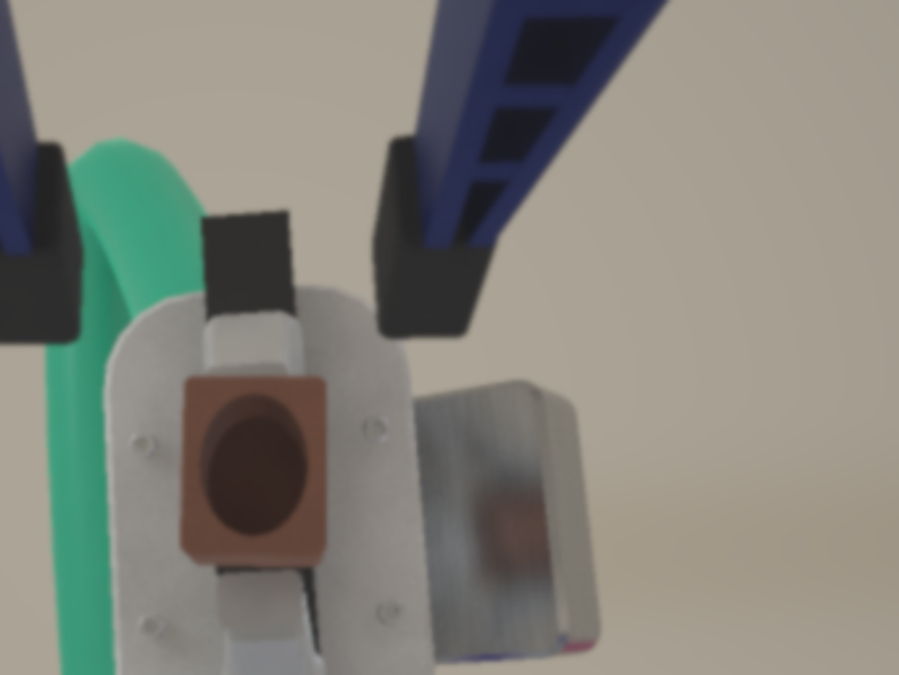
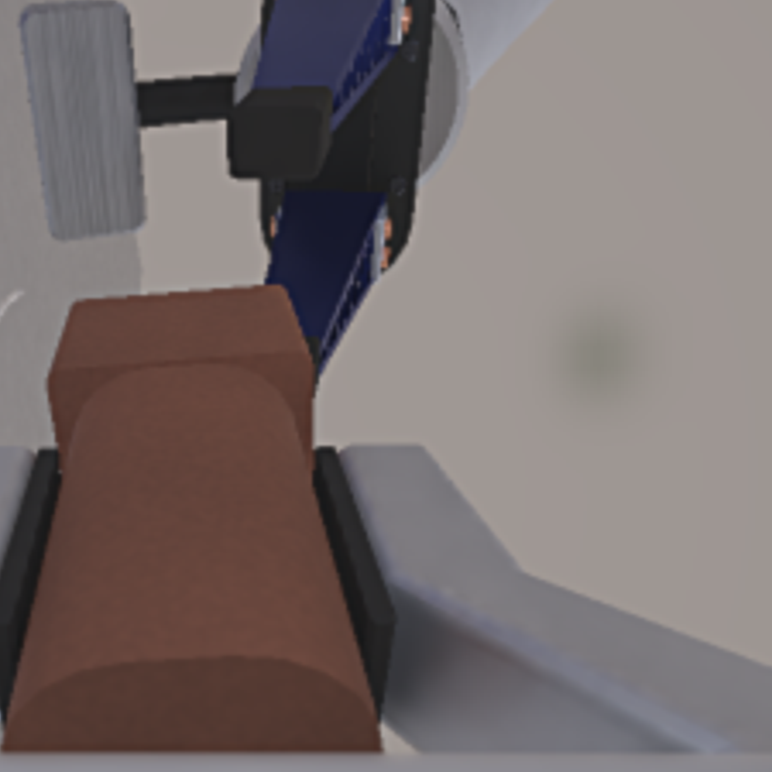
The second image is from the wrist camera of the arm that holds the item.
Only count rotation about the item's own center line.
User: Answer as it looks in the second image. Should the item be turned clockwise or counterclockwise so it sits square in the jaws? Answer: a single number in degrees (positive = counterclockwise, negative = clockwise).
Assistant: -4

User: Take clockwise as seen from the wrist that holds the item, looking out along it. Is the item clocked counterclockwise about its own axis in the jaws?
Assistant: Yes
